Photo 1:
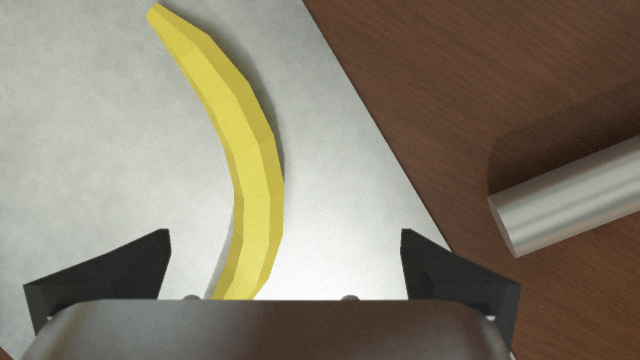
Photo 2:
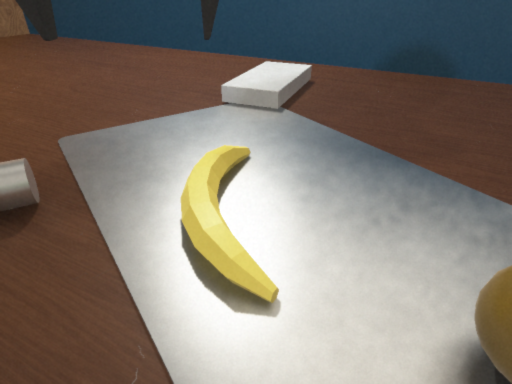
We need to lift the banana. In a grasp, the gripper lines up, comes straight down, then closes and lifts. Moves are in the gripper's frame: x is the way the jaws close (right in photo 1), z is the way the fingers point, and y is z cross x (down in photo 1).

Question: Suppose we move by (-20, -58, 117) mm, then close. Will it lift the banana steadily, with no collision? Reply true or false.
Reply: false
